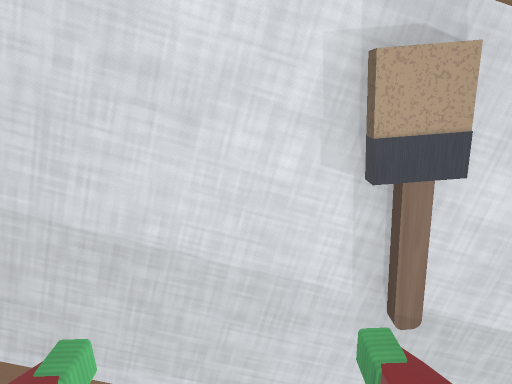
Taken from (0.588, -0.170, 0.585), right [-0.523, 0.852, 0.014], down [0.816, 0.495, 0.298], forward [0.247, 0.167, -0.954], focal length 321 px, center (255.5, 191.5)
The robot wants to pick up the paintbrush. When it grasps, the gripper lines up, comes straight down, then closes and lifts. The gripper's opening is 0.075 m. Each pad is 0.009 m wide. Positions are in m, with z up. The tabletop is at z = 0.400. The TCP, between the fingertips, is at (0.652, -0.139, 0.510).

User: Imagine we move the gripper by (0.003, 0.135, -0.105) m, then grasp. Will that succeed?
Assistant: Yes.

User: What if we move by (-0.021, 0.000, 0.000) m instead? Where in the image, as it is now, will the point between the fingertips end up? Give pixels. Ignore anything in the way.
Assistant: (264, 296)

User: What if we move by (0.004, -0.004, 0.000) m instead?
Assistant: (208, 353)

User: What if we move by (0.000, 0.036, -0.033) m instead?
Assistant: (310, 324)

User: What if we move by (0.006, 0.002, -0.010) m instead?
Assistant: (224, 339)

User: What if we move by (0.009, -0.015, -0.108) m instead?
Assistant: (210, 213)

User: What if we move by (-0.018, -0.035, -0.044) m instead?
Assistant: (180, 191)
